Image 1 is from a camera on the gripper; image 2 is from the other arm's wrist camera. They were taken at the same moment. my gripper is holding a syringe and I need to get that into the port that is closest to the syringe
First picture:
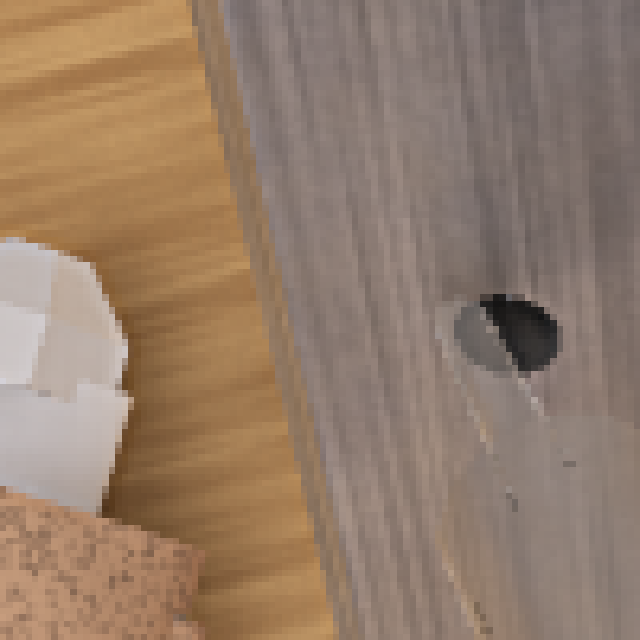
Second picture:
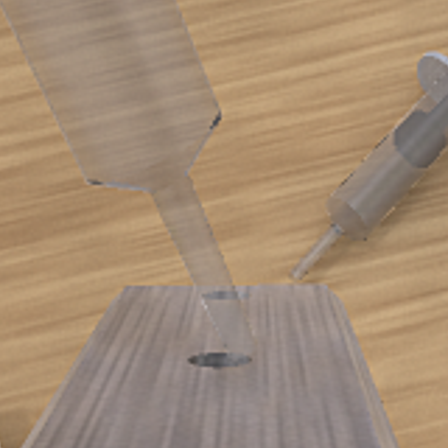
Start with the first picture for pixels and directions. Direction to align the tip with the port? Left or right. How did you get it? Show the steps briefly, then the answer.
Tip at x=460, y=321, port at x=508, y=335
Gap along the axis ≈ 1.4 mm
Pushed straight in, it lands at x=463, y=304
Its miss has a component of 48.7 px left
Scale that way ≈ 17.05 px/mm
Offset = 48.7 / 17.05 = 2.9 mm
Answer: right

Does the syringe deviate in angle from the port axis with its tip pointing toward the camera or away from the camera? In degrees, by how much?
away, 15°

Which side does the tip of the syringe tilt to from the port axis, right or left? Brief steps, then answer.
Tip at x=460, y=321
20 mm back along its center line: x=559, y=518
If it were straight, that would be at x=418, y=579
The difference has a component of 129.1 px right
At about 18.75 px/mm, that's 129.1 / 18.75 = 6.9 mm
Its back end leans asin(6.9 / 20) = 20° that way, so its tip points left
Answer: left

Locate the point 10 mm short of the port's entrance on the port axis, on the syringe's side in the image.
x=489, y=457

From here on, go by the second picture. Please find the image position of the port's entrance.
x=219, y=359

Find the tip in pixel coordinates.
x=243, y=350

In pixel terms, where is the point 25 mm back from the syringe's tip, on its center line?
x=127, y=89

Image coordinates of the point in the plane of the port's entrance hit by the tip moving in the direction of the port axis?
x=243, y=365
